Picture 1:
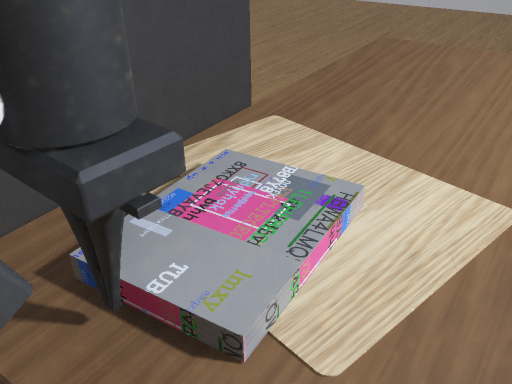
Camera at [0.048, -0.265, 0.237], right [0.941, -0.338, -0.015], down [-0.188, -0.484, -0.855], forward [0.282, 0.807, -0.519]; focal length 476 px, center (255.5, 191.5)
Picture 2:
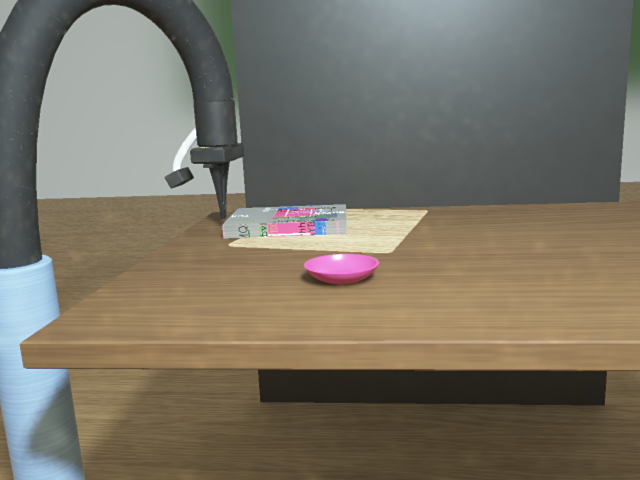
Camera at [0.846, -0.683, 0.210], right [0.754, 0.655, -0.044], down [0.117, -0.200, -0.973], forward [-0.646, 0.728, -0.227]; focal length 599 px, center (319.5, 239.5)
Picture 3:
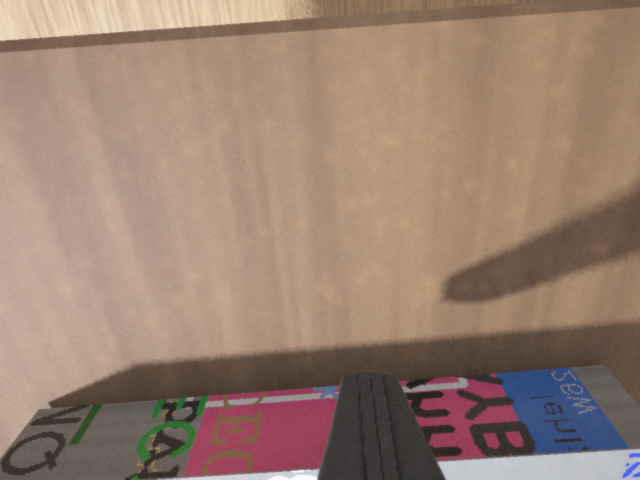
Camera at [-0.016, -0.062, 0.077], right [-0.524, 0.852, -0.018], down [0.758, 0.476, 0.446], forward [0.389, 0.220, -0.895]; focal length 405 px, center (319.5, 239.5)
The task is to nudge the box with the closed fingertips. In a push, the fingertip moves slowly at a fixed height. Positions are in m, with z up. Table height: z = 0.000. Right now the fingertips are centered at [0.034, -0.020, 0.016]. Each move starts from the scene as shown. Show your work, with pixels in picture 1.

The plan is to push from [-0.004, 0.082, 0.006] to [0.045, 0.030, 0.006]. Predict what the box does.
Center of mass: [232, 228]
Path: [54, 240] to [122, 265]
Looking along the push, its line passes 0.072 m right of the center of mass.
Pushing on the right turns it counterclockwise.
Answer: It slides, and turns counterclockwise by about 10° (seen from above).

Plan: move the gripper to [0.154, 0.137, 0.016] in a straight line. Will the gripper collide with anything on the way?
Path of the gripper's tip: [112, 305] to [221, 166]
Height above the table: 0.016 m to 0.016 m
After 0.013 m, a finger hits the box at [120, 277].
Answer: Yes.
